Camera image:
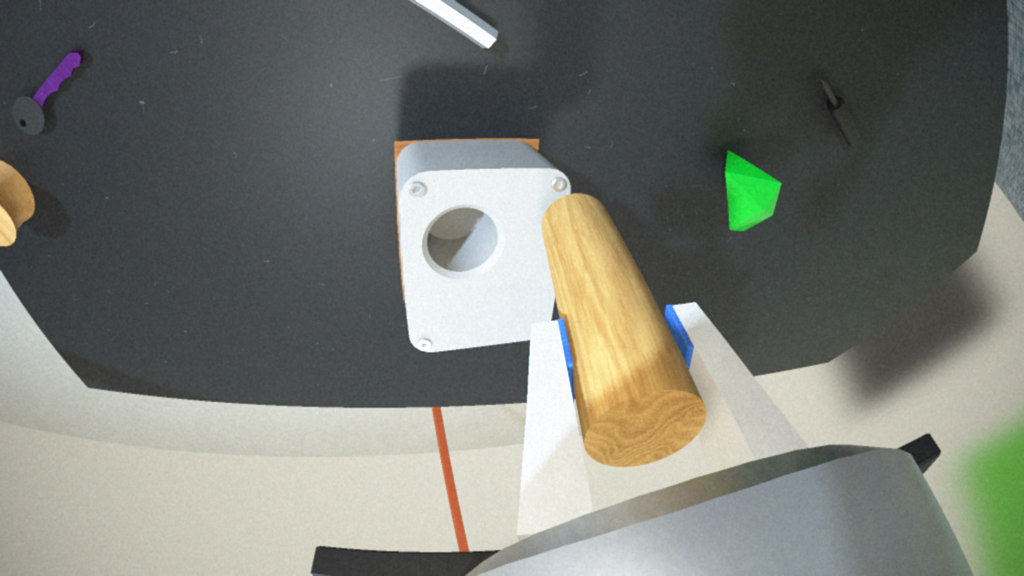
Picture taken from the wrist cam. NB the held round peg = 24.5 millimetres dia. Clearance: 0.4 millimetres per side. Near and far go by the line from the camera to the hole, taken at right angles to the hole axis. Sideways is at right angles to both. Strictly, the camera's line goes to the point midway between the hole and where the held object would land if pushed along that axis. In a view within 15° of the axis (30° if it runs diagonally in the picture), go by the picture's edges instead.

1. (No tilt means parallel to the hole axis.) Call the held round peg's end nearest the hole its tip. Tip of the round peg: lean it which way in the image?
Left

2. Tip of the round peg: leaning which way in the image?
Right

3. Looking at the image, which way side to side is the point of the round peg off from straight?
Right

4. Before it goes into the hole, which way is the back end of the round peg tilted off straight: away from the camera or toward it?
The back end is tilted 8° toward the camera.

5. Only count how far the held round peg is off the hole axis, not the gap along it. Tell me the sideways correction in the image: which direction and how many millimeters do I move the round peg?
Left, 36.3 mm

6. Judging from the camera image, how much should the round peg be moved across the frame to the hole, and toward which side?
36.3 mm toward the left
